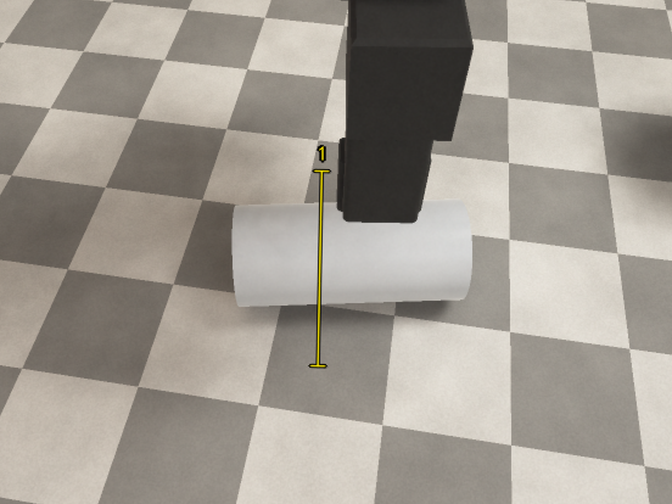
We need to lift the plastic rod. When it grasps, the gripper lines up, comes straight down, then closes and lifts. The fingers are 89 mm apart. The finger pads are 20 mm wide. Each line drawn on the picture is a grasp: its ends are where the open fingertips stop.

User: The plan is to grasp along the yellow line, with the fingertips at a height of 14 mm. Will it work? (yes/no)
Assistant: yes
